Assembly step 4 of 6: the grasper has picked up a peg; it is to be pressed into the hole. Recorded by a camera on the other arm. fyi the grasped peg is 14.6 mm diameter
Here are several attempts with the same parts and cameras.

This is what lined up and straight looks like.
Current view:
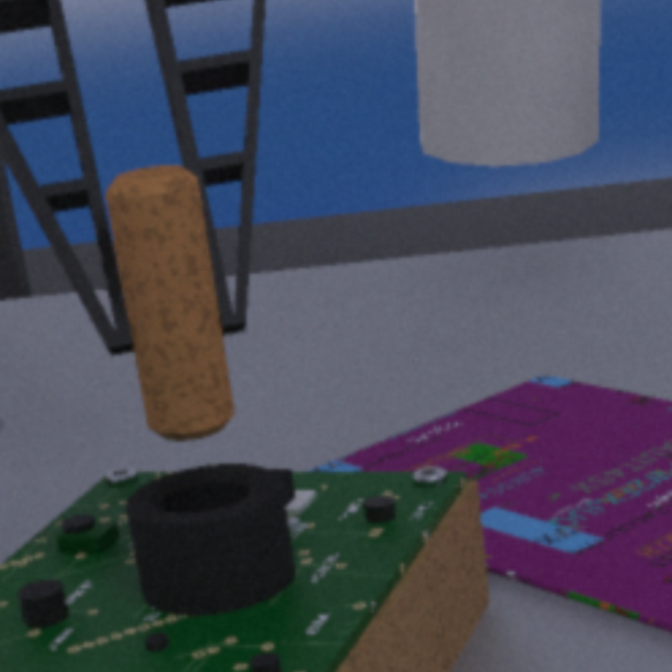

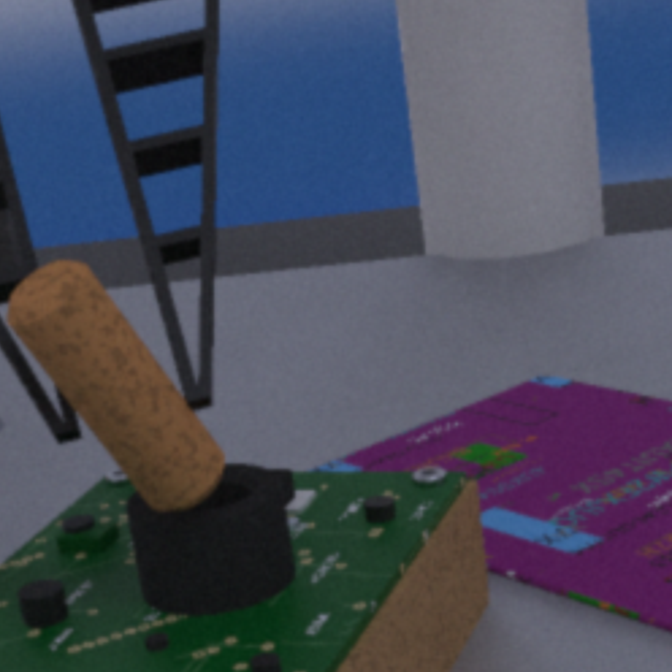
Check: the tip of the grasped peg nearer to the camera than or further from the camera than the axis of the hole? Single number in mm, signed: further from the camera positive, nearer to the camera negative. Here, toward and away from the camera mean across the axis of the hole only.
-10.6
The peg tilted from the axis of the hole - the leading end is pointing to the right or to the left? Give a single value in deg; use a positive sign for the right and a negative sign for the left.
24
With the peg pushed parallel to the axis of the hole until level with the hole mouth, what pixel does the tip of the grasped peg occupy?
(198, 515)
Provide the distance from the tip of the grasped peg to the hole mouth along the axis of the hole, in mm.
4.8 mm

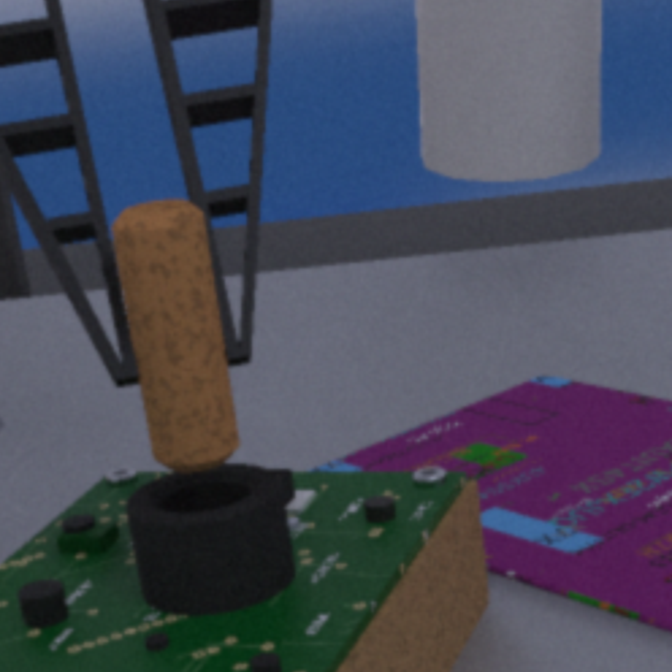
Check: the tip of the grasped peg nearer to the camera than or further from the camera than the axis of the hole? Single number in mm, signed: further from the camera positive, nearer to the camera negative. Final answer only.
-0.2
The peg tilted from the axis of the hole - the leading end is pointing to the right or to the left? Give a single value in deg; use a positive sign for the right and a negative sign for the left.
0
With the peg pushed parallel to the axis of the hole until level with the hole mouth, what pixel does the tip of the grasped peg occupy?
(203, 491)
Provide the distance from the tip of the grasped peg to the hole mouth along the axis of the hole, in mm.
5.6 mm

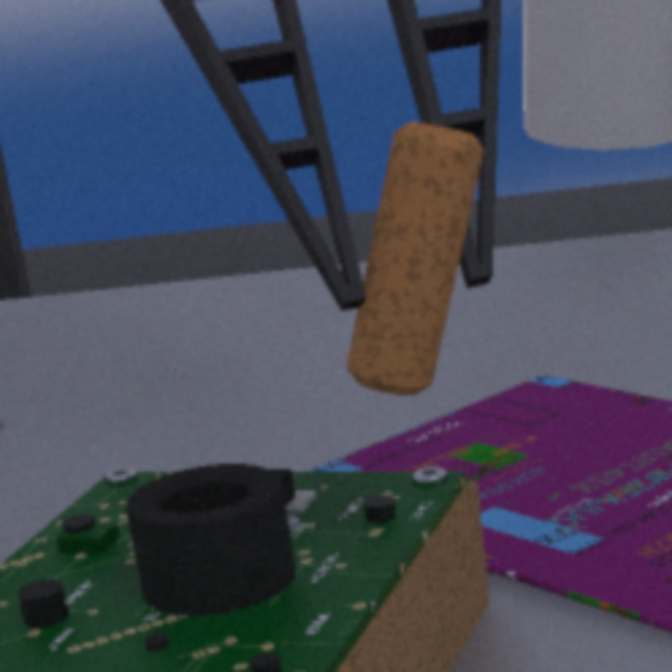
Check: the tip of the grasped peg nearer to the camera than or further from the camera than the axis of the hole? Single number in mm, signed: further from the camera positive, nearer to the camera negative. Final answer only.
2.9
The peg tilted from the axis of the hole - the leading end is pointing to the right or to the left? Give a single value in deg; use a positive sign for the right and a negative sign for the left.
-19
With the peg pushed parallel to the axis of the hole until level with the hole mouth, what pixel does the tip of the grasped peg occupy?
(395, 457)
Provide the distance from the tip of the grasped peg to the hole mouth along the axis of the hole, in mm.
12.6 mm

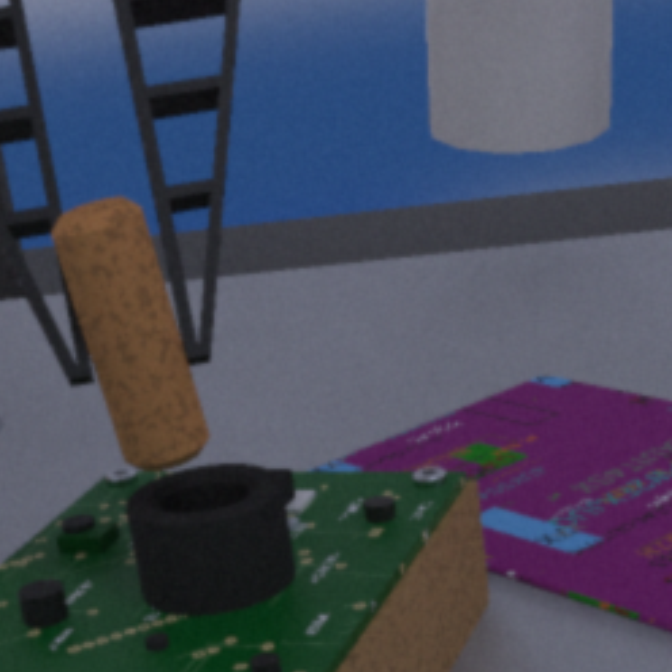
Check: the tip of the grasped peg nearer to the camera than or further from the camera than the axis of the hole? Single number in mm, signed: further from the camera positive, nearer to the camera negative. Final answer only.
-2.9
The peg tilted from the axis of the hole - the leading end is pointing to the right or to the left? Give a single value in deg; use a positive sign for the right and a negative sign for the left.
7
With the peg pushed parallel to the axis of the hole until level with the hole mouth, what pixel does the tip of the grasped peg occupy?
(178, 501)
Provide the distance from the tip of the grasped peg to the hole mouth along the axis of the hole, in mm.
7.8 mm

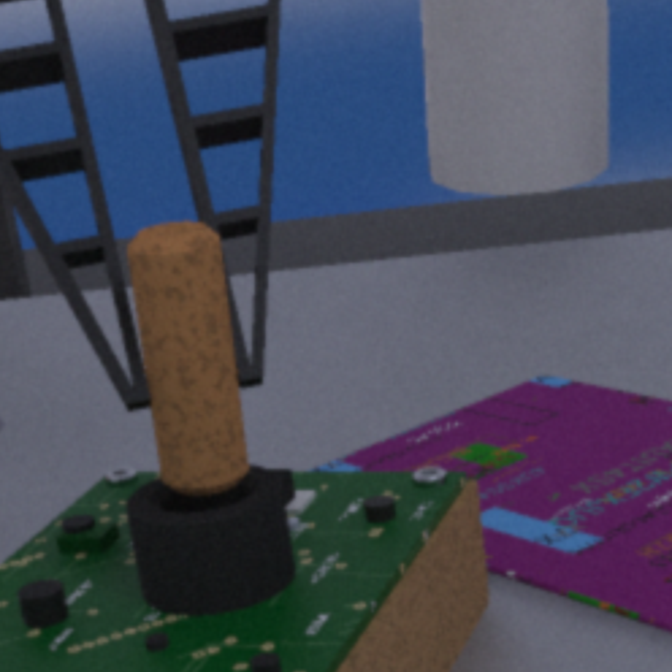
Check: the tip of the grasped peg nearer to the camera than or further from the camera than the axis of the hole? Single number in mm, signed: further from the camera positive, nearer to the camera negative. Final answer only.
-2.7
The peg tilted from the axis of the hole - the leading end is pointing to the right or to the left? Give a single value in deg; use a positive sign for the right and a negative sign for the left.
-2
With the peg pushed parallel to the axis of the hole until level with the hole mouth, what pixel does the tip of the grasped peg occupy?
(209, 496)
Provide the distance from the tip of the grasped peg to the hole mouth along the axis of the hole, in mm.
2.4 mm

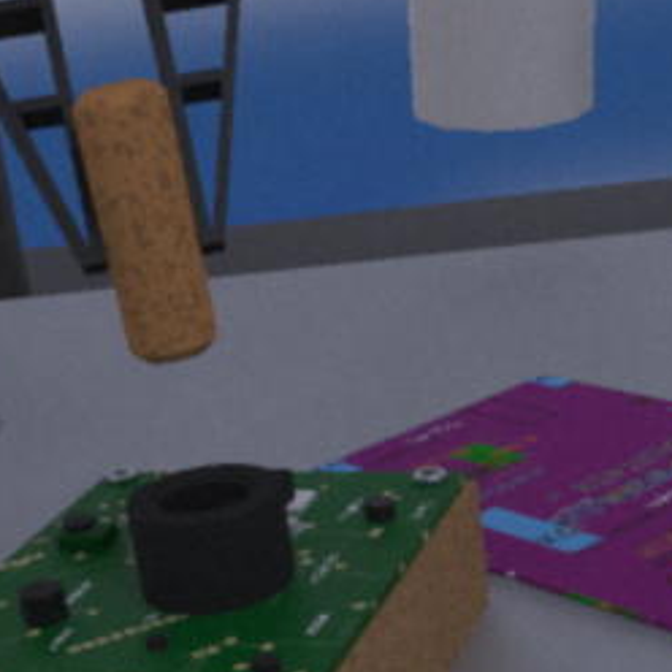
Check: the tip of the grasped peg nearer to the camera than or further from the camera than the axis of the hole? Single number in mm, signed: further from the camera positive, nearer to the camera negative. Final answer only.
-1.7
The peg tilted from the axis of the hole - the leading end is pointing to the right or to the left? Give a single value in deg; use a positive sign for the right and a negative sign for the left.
3
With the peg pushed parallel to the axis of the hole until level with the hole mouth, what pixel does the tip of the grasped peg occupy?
(200, 495)
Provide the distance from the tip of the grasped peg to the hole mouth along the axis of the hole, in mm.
24.8 mm

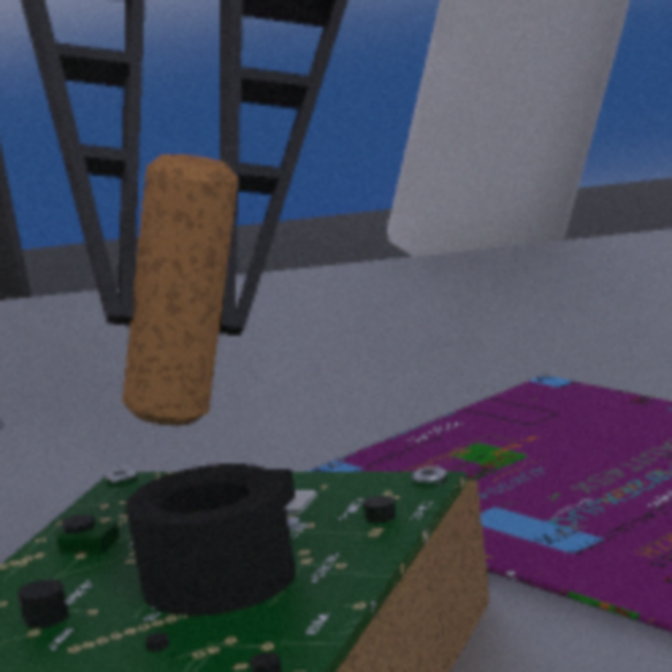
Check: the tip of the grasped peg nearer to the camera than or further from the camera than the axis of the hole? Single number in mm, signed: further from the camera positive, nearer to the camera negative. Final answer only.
4.8
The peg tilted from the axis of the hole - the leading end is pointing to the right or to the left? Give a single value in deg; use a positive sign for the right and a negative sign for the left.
-16
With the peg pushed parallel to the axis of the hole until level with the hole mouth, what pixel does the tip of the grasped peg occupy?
(176, 486)
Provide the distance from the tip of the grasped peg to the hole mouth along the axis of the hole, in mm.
12.5 mm
